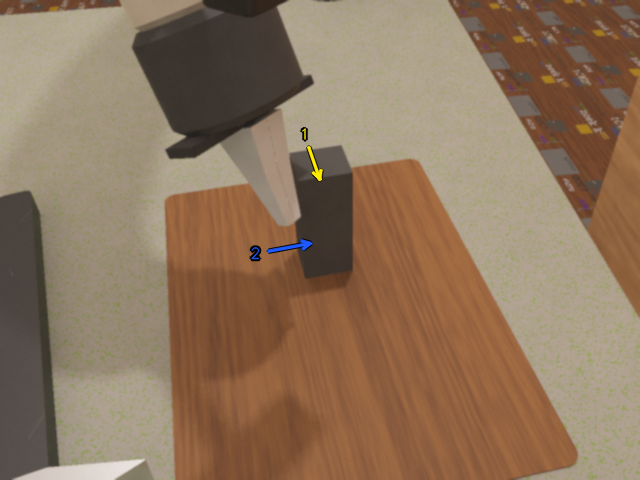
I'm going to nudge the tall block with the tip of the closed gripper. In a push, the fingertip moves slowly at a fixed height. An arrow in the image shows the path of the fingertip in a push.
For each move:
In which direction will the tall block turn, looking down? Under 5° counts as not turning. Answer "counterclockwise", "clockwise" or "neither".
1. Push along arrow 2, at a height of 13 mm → clockwise
